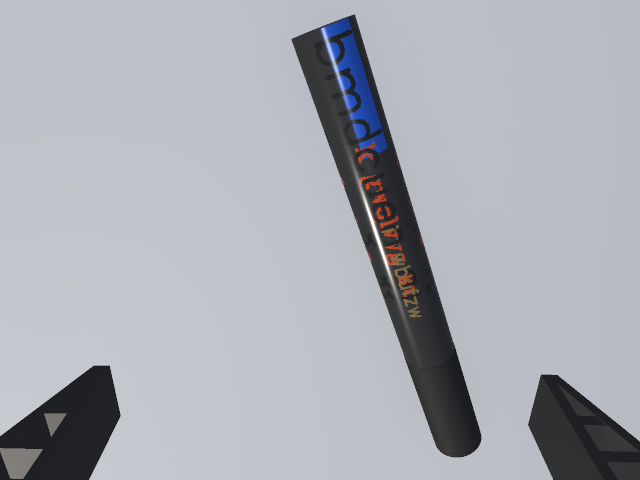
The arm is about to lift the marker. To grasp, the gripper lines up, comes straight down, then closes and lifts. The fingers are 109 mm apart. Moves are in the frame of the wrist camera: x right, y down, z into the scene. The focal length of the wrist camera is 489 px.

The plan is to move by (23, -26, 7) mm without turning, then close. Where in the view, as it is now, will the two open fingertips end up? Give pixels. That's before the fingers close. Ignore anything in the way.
(210, 289) and (608, 296)

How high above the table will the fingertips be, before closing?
18 mm

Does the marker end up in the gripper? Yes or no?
No

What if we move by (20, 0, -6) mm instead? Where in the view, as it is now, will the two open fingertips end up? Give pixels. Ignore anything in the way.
(184, 399) and (626, 408)

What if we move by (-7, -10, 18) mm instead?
(117, 340) and (484, 348)

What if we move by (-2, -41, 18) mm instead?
(133, 235) and (500, 241)
